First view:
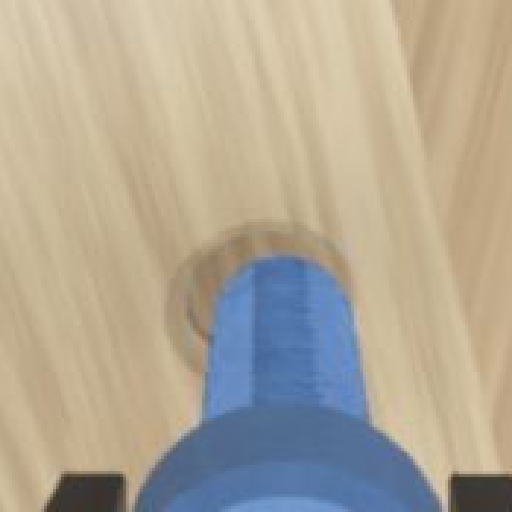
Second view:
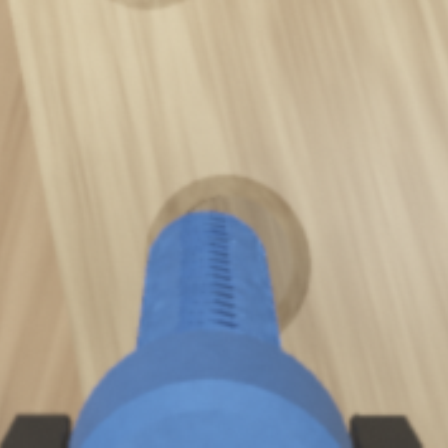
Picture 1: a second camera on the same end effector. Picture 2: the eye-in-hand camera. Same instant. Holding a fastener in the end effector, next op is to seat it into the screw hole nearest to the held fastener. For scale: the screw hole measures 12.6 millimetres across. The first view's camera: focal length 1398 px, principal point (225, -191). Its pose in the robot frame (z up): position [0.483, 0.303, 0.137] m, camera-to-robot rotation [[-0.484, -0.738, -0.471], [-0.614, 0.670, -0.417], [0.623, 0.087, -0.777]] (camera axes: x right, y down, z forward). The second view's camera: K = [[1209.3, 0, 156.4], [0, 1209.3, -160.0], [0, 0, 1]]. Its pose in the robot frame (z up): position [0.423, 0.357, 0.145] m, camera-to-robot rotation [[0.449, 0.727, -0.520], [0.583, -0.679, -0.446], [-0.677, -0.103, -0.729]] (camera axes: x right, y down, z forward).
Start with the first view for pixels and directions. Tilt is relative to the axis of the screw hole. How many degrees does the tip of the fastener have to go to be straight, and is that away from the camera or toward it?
18°, toward the camera
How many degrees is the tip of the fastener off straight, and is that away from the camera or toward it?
18°, away from the camera
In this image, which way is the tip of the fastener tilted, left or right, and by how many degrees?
Right, 5 degrees
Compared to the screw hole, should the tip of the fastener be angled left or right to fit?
Left.
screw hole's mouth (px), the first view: (261, 306)
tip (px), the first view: (283, 323)
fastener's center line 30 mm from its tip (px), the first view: (286, 497)
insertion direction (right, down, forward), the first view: [-0.13, -0.27, 0.95]
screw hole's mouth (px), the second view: (226, 261)
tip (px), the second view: (207, 269)
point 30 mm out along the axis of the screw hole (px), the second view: (169, 274)
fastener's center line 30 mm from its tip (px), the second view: (209, 415)
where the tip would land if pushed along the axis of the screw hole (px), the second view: (212, 268)
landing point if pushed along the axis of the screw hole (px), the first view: (277, 298)
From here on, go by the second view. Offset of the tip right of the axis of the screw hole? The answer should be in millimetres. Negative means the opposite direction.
-1
